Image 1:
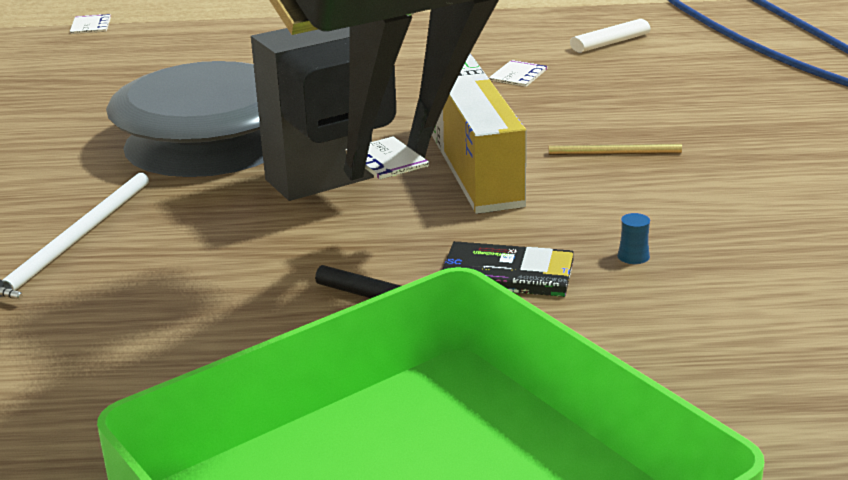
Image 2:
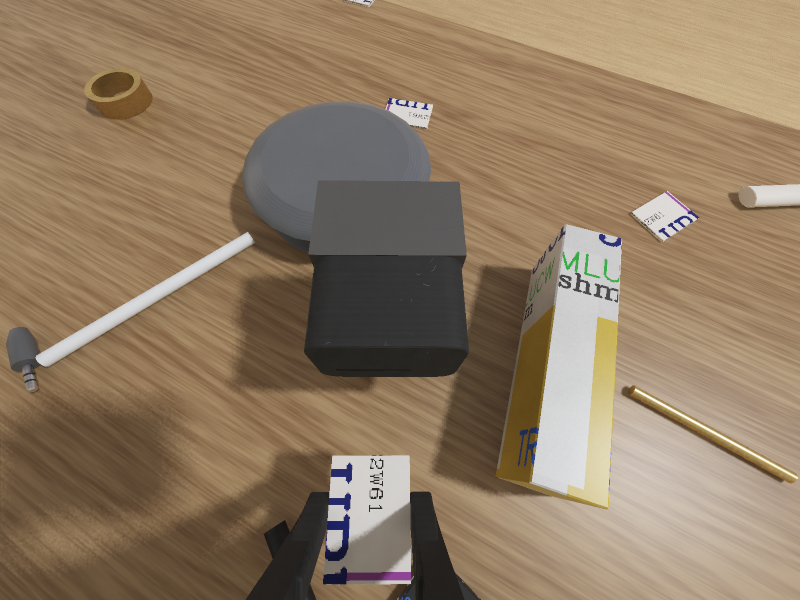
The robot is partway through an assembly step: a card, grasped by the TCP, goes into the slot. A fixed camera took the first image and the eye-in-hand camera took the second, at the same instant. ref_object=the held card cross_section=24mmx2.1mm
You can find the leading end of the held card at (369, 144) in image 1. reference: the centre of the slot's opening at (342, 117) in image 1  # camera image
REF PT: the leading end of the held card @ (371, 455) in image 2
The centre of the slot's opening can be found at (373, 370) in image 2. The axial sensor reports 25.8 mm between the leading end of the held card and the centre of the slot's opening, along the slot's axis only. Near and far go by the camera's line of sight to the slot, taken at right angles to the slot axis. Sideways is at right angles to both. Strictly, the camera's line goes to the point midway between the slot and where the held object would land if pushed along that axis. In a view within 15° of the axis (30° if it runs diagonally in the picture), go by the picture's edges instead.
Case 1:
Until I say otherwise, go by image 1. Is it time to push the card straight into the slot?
No. Shift the card 2.7 mm up in the image and 2.8 mm towards the camera. Then push it straight in.
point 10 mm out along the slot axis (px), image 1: (352, 124)
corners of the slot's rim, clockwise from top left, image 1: (318, 120), (366, 108), (366, 114), (318, 126)
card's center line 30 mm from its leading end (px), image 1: (402, 169)
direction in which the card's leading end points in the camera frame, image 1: [-0.50, -0.41, 0.76]
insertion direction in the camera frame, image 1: [-0.50, -0.41, 0.76]
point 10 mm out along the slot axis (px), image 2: (372, 401)
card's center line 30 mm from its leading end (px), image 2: (367, 574)
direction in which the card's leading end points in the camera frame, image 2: [0.00, -0.91, 0.42]
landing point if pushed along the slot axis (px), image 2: (373, 373)
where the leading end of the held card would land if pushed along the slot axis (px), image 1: (343, 125)
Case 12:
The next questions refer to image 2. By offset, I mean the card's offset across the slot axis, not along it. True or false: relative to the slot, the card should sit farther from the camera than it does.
False
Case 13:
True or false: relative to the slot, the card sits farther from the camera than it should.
True
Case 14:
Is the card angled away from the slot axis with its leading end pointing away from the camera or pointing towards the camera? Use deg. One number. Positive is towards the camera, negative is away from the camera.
0.0
